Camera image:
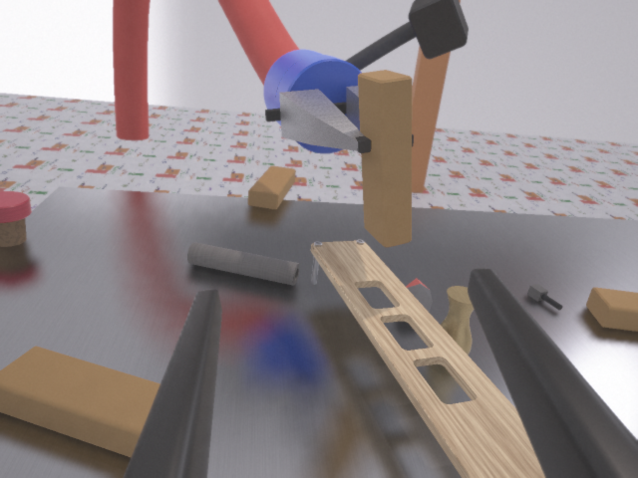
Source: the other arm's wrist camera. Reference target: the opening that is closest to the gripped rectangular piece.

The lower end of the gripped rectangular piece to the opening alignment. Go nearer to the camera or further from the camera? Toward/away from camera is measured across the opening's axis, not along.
Nearer
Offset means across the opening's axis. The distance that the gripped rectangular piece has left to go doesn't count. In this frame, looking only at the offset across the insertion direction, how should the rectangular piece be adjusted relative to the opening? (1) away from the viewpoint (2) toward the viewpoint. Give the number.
2
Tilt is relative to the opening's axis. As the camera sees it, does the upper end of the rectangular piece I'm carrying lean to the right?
No
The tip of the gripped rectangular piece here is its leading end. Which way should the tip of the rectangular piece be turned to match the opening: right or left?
Left
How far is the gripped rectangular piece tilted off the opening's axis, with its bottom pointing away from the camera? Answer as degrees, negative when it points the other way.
4.3
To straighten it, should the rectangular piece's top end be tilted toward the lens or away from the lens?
Away from the lens, 4.3 degrees.
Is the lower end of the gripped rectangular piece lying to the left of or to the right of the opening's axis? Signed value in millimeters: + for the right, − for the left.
0.4
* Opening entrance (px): (376, 293)
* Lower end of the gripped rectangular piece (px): (387, 235)
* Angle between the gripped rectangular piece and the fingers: 88.3°
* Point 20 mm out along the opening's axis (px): (380, 268)
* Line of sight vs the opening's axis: 60.3°
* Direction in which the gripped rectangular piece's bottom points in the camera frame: [0.08, 0.89, 0.45]
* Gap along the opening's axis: 42.0 mm
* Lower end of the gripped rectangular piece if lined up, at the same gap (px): (385, 238)
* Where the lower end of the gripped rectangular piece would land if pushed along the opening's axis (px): (377, 289)
